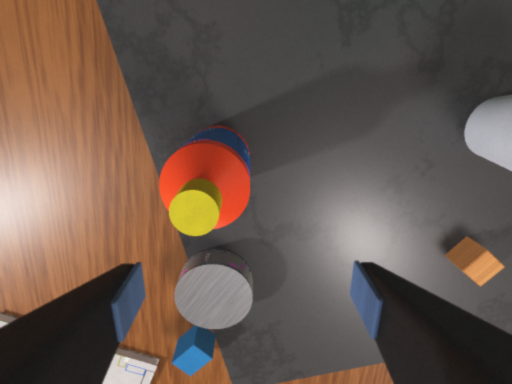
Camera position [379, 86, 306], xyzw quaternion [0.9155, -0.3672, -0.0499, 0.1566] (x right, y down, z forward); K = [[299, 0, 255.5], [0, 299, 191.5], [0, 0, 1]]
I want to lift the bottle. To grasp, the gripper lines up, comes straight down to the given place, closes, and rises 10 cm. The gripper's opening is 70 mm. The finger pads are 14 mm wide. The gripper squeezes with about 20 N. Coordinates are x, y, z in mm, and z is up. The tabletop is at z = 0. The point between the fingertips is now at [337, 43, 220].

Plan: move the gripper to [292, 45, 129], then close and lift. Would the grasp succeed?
No

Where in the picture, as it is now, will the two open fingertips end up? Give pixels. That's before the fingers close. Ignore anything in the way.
[143, 234] and [250, 234]

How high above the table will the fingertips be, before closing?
129 mm

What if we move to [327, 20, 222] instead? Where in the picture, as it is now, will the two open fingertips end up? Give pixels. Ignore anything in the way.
[173, 337] and [368, 335]

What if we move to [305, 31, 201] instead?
[131, 314] and [295, 312]

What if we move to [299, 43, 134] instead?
[149, 233] and [260, 233]

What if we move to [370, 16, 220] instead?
[270, 267] and [475, 266]
